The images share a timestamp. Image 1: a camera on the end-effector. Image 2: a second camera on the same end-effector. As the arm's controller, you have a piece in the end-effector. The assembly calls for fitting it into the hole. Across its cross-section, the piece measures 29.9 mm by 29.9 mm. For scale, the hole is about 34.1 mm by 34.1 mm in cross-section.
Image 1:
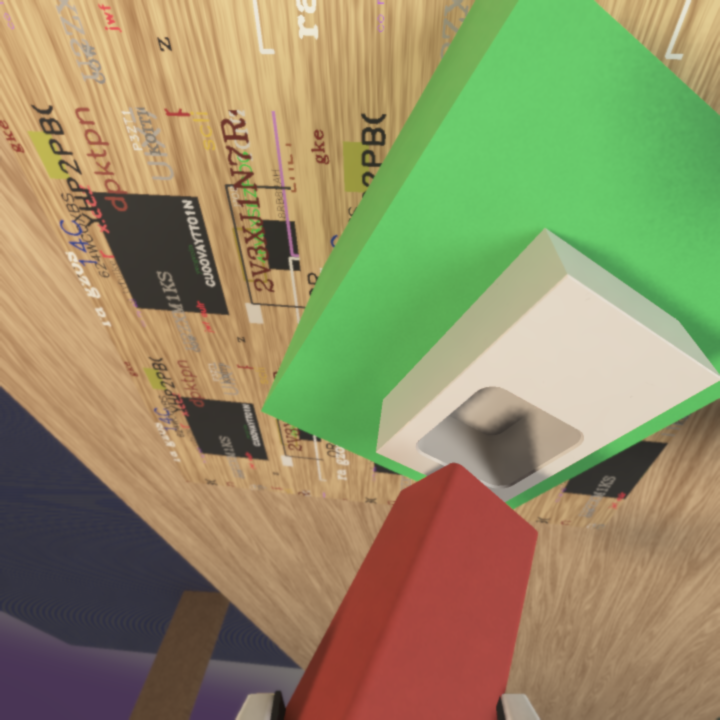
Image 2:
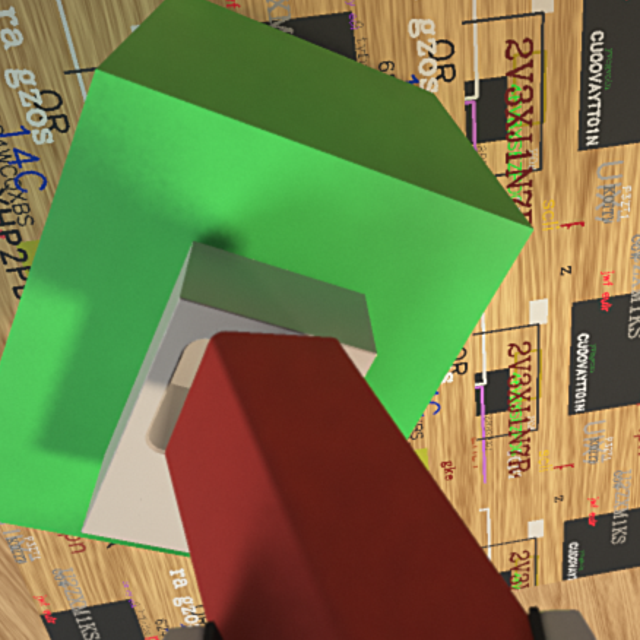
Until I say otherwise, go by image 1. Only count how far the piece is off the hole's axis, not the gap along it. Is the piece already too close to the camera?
No

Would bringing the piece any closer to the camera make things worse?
No

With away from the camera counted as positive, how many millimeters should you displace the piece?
-14.1 mm

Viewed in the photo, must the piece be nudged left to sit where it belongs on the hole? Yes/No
No

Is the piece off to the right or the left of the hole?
It's off to the left.

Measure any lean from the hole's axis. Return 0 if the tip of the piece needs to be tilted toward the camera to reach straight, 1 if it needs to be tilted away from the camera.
0

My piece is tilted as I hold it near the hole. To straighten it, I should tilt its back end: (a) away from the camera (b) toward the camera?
a

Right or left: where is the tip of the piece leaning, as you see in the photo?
right
